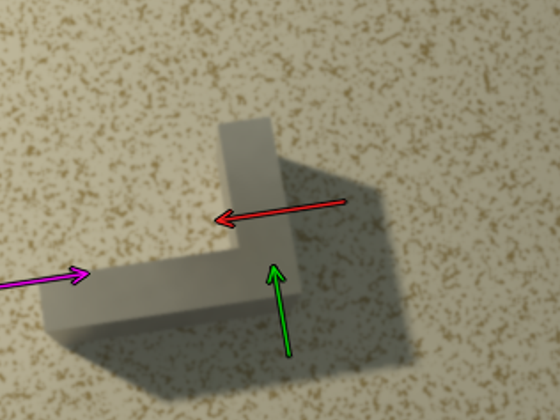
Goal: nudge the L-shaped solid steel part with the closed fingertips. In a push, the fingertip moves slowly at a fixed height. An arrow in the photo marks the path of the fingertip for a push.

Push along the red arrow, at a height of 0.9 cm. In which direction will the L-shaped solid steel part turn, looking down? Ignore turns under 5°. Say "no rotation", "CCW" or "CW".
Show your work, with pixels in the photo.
The push goes from (344, 201) to (217, 220).
In the photo, it goes mostly left.
The center of mass is at (199, 260). Projected to the push's height, it's at (199, 265).
The push's line passes above the center of mass.
Pushing left, above the center of mass, turns it counterclockwise.
Answer: CCW
